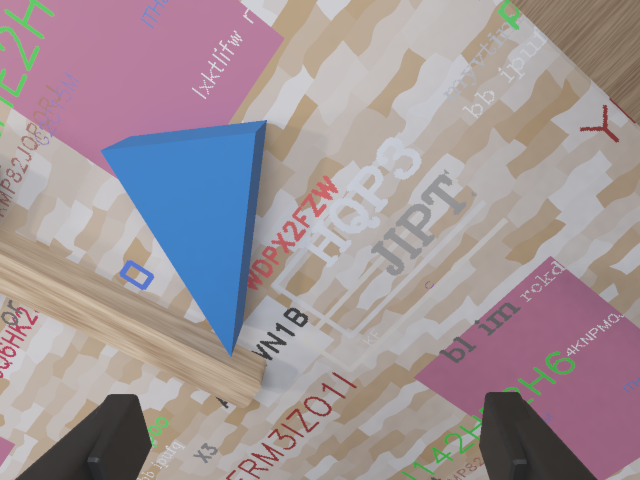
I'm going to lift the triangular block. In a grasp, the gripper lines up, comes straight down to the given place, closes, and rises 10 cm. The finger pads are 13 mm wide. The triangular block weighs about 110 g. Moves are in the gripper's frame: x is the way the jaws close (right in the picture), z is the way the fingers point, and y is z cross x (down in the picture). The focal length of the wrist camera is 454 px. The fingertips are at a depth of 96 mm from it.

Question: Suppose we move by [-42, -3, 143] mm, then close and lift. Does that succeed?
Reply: No
